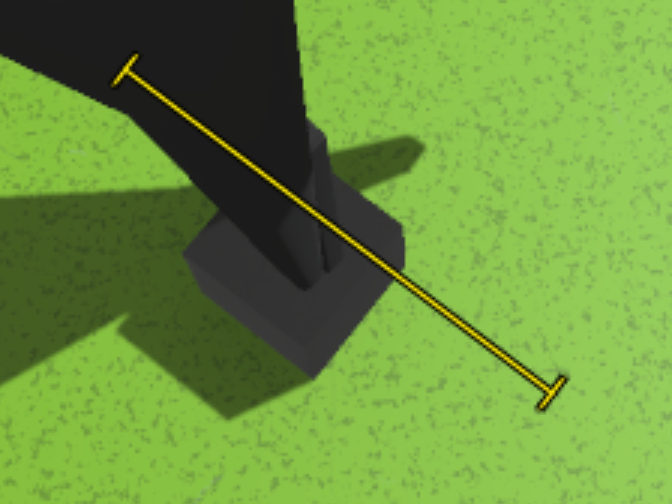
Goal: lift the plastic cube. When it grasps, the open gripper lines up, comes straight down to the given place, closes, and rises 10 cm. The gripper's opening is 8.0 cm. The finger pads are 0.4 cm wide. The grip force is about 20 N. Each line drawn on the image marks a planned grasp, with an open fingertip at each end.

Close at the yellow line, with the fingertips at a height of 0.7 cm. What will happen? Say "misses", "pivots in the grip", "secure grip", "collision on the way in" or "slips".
secure grip
